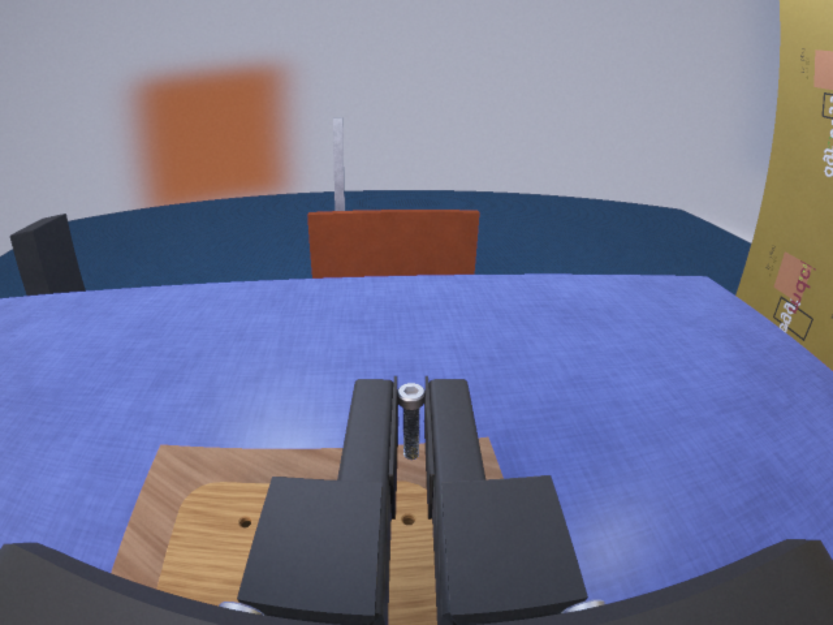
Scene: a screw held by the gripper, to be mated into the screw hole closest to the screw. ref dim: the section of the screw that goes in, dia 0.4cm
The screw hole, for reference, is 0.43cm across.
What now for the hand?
Shift the screw 6.5 mm away from the camera. Then slide it straight in.
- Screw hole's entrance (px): (408, 519)
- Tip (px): (411, 454)
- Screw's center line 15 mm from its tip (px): (411, 410)
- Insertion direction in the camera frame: [-0.03, 0.88, 0.47]
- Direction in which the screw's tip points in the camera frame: [0.00, 0.89, 0.46]
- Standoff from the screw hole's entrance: 41.6 mm
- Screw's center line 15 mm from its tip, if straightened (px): (412, 411)
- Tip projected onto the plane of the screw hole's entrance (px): (409, 535)
